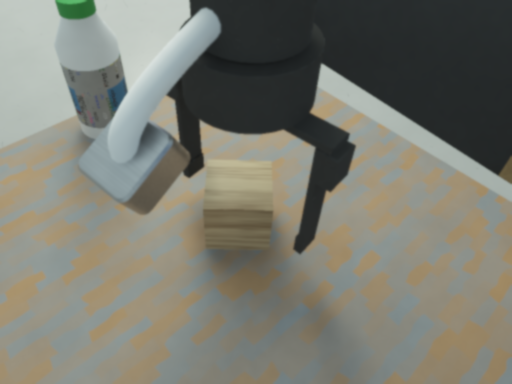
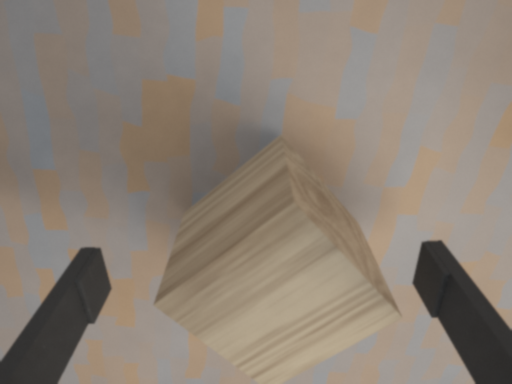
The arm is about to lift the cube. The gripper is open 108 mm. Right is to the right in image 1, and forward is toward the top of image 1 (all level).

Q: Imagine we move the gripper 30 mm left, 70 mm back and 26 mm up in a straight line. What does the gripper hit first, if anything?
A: Nothing
